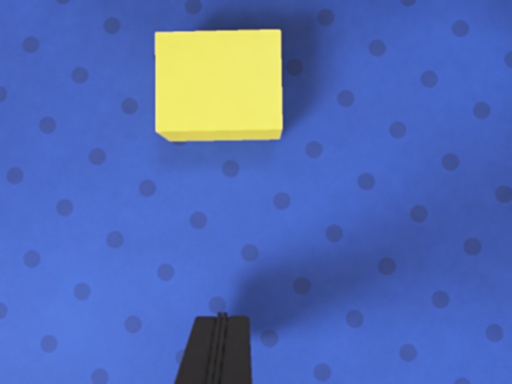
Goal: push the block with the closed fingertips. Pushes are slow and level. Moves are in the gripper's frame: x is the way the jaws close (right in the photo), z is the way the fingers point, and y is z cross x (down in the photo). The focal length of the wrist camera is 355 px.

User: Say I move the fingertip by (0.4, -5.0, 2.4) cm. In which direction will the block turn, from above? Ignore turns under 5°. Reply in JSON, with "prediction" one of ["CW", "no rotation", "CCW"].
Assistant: {"prediction": "CCW"}

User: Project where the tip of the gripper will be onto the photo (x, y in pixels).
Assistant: (238, 114)

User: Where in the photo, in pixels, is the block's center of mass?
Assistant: (221, 89)
